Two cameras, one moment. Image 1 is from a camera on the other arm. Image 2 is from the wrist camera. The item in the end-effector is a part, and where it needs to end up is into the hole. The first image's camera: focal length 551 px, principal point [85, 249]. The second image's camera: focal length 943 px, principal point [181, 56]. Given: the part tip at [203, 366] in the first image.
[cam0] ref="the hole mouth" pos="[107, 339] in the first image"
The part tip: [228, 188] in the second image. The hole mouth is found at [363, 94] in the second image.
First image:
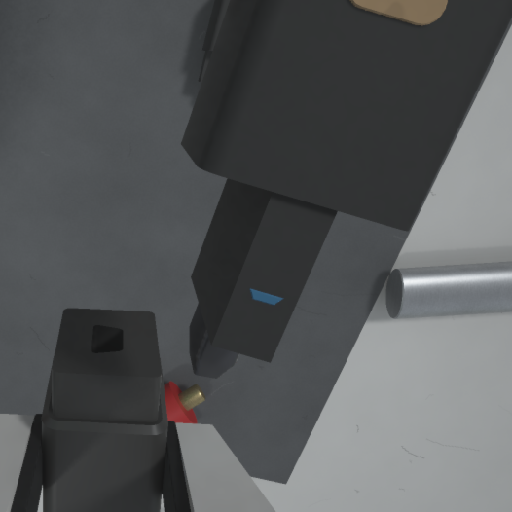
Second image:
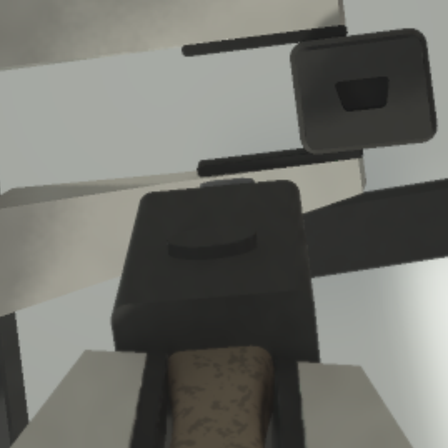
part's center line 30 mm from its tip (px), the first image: [318, 79]
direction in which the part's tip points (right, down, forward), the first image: [-0.27, 0.91, 0.31]
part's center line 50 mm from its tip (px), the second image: [219, 408]
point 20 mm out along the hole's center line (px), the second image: [365, 102]
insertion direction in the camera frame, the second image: [0.18, -0.01, 0.98]
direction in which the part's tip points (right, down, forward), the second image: [0.06, -0.25, 0.97]
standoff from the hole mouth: 9 mm
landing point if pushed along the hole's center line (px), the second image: [236, 178]
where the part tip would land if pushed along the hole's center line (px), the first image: [195, 437]
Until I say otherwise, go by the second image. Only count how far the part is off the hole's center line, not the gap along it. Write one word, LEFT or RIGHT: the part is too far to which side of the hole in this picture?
LEFT
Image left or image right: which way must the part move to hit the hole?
Image right
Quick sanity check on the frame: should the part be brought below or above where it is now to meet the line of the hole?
Above
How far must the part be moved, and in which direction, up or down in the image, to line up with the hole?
13 mm up
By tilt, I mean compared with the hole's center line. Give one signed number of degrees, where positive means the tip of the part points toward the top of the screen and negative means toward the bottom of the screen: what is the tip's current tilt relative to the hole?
14
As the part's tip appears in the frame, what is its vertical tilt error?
Tip tilted up
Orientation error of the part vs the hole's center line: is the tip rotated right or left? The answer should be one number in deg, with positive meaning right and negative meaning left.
-6
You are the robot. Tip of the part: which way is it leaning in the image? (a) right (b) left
b
